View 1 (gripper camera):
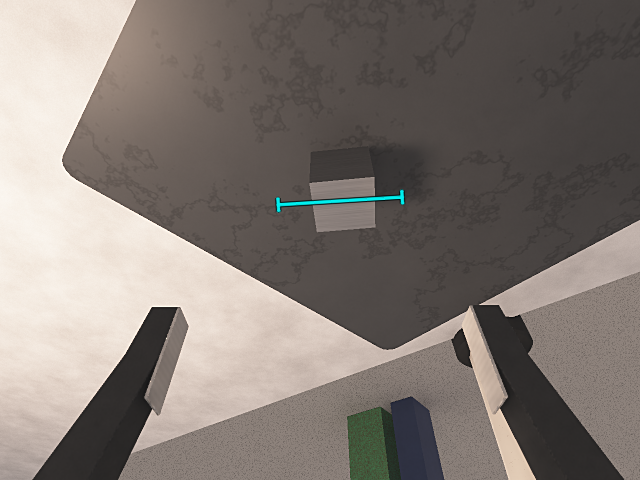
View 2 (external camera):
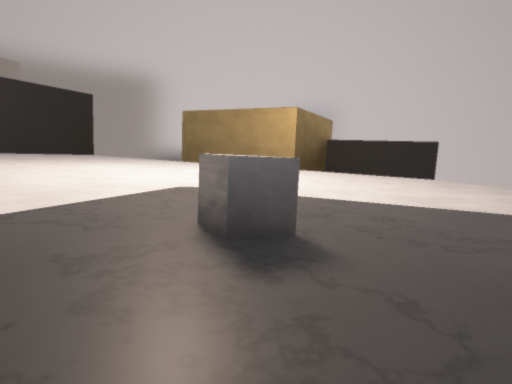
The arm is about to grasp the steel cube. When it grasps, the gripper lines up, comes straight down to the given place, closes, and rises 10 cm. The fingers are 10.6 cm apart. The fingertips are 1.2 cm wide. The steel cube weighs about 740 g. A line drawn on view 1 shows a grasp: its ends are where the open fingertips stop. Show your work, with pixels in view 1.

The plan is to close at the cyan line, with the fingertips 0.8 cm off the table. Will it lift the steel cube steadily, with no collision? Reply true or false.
Open fingertips: (278, 204) and (402, 197)
Way in: clear.
The fingers overlap it by 3.8 cm from their tips.
Width at the pads: 4.5 cm
Once gripped, the pads press on it head-on.
Weight: about 740 g
Center of mass: (342, 189), 2.2 cm horizontally from the middle of where it's gripped
The pads can hold that.
Answer: true
